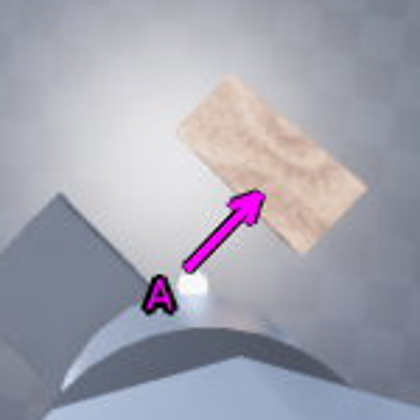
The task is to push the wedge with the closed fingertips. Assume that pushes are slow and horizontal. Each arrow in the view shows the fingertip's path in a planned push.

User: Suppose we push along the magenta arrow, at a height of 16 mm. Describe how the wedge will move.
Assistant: It slides along with almost no turn.
